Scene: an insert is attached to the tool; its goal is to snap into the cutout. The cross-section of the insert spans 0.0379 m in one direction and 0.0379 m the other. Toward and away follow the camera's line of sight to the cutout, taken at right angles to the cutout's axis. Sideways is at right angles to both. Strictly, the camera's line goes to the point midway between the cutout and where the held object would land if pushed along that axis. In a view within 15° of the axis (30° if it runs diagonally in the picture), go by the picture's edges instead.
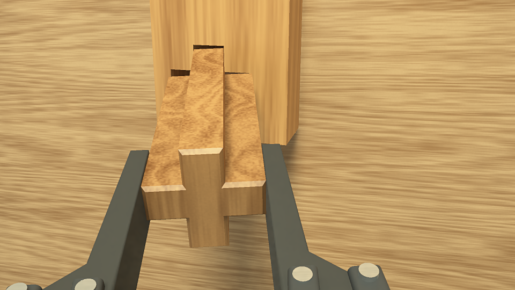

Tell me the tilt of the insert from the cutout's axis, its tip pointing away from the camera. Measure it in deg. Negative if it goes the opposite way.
10

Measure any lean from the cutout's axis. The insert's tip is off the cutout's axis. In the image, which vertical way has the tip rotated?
Up

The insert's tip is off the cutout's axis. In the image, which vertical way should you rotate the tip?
Down

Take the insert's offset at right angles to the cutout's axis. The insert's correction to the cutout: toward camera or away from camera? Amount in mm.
Away from camera, 6 mm.

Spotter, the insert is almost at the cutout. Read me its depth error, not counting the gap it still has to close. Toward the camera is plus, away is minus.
+6 mm
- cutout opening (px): (209, 87)
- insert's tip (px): (211, 87)
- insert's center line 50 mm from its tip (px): (208, 140)
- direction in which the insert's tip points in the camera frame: [-0.06, -0.51, 0.86]
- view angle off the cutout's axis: 23°
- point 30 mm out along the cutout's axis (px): (185, 99)
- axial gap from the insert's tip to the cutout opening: 12 mm
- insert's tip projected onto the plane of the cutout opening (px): (219, 82)
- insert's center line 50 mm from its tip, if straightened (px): (164, 112)
